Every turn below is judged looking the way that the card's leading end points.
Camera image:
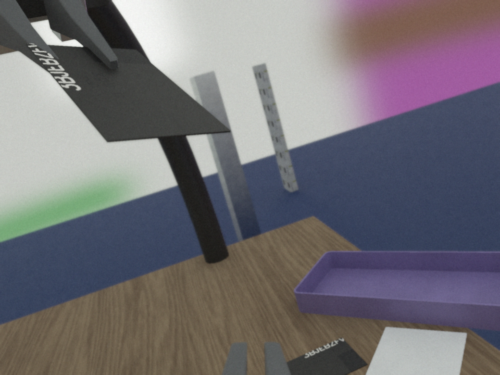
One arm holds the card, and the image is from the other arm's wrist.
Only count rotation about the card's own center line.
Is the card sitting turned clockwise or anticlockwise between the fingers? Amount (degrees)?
anticlockwise, 16°
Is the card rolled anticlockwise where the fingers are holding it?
yes
